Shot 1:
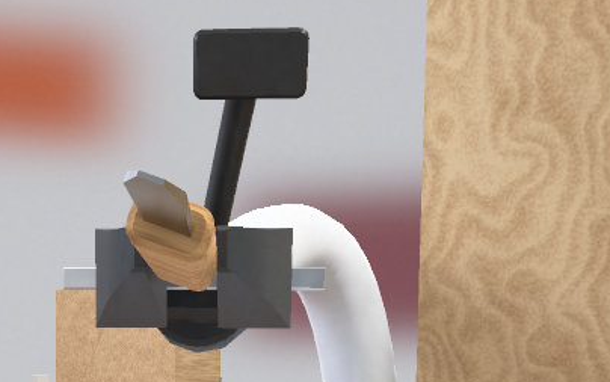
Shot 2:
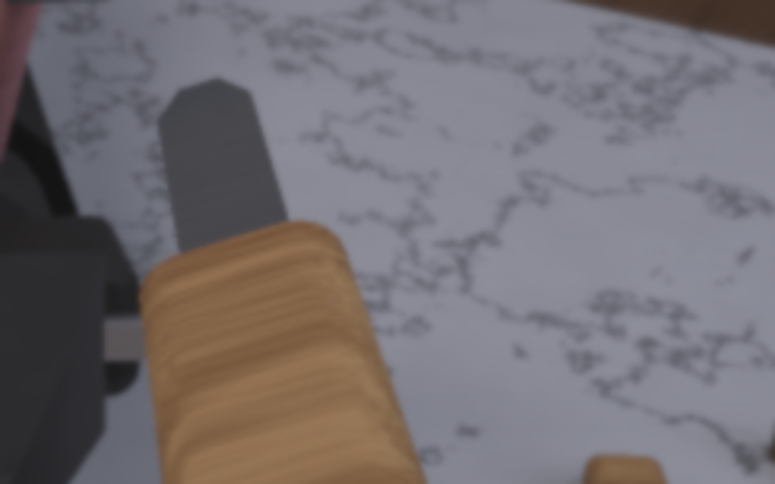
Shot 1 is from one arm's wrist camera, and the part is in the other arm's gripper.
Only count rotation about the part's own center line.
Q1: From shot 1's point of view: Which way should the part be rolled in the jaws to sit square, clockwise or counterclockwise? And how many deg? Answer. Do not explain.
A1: counterclockwise, 19°

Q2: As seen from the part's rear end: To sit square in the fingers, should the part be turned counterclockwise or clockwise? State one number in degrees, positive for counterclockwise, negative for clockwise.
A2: -19
